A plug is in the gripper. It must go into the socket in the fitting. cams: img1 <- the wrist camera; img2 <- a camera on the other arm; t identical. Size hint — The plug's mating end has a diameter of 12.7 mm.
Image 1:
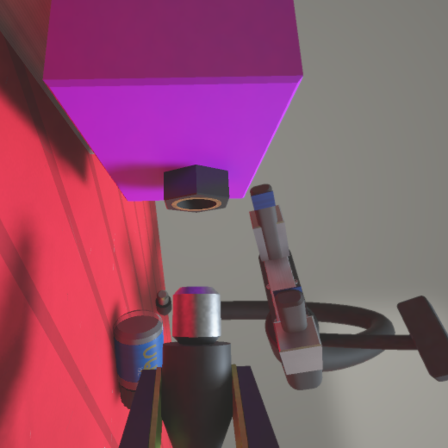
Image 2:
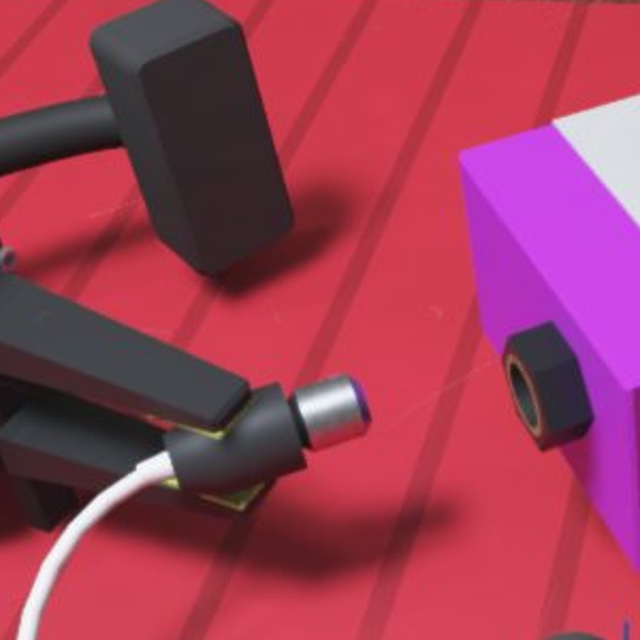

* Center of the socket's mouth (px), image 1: [196, 204]
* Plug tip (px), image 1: [196, 287]
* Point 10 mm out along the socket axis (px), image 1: [197, 234]
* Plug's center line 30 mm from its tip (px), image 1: [197, 414]
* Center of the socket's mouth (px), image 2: [523, 395]
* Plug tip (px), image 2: [364, 400]
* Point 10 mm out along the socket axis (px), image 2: [474, 412]
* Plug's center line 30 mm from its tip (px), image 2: [209, 452]
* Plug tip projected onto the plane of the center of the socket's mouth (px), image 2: [496, 355]
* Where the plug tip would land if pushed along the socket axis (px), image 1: [193, 191]
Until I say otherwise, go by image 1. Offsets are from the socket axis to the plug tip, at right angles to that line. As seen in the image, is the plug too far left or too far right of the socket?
Too far left
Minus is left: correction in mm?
1 mm
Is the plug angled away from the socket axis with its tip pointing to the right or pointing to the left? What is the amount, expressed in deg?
Right, 1°
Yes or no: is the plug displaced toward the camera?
Yes
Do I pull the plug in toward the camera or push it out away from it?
Push it out away from the camera, 14 mm.
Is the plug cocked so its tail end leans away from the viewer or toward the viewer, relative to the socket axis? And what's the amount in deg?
Toward, 3°
